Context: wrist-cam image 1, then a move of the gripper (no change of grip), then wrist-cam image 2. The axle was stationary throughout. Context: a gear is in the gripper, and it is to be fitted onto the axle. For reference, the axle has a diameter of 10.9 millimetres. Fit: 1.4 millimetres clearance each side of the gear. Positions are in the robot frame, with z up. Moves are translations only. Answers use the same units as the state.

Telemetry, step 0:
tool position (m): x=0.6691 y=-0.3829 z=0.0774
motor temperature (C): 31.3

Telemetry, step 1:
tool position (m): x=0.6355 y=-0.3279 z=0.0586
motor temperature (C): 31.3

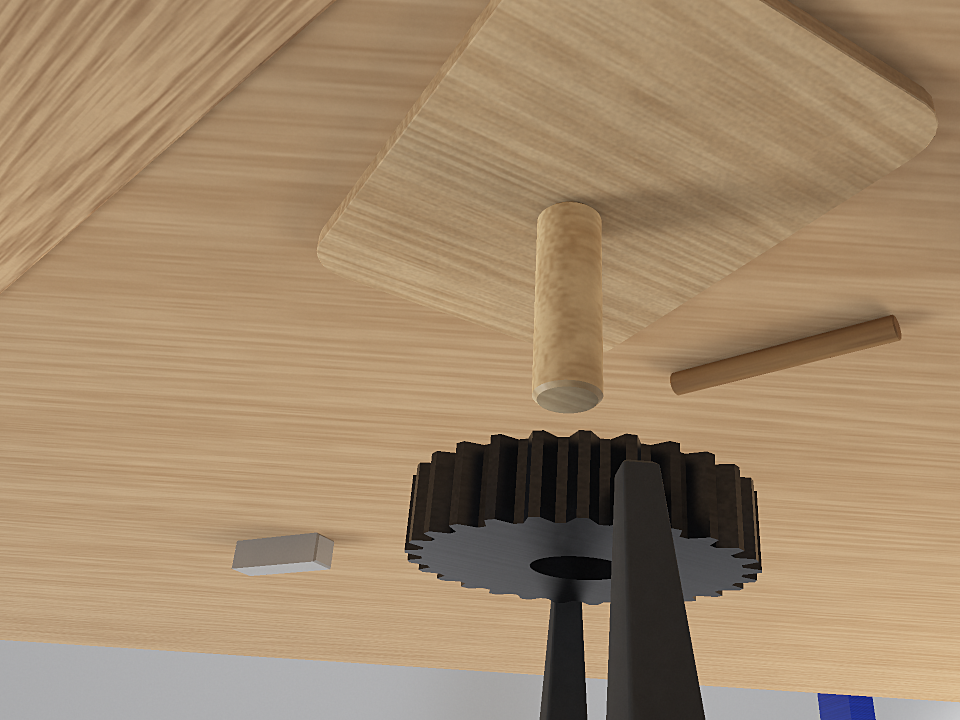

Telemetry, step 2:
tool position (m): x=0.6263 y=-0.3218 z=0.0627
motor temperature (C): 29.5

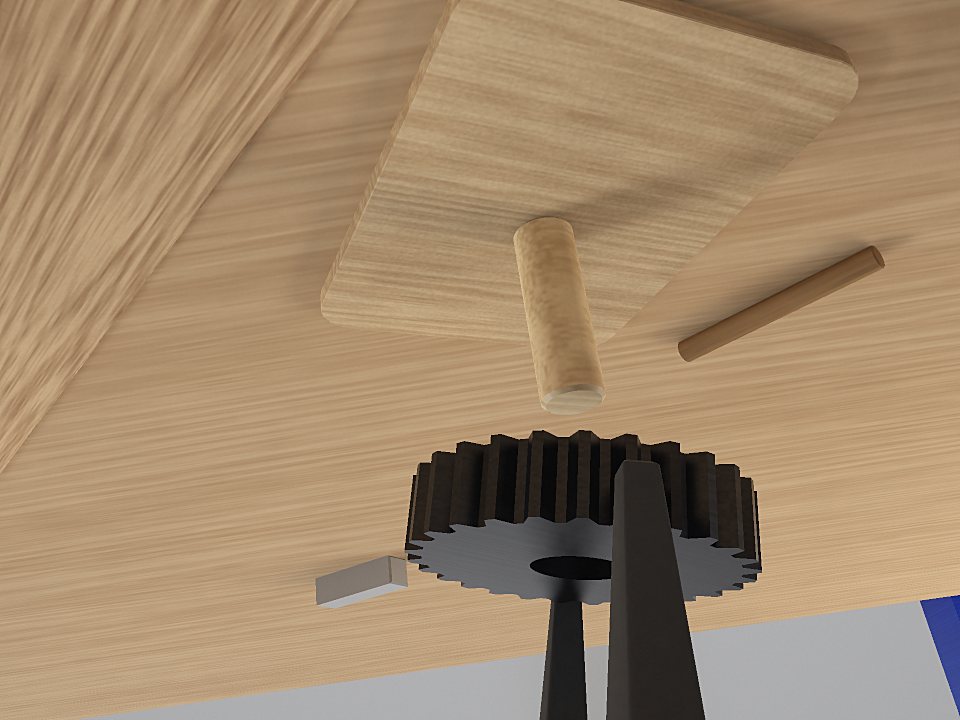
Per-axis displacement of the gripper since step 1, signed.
x=-0.0092 y=0.0061 z=0.0041
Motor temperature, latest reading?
29.5 C
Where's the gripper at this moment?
x=0.6263 y=-0.3218 z=0.0627
